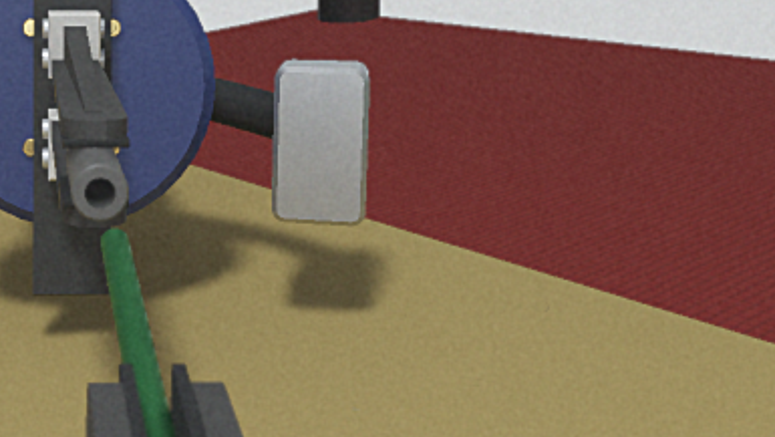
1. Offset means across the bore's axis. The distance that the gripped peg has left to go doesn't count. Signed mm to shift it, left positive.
1.1 mm

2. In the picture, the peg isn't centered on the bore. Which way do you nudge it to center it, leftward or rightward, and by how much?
Leftward, 1.1 mm

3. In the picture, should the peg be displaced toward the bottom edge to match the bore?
No

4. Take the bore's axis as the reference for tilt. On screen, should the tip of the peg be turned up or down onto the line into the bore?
down

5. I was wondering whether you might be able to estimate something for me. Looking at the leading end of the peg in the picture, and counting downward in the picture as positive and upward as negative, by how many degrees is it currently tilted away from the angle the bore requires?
-9°
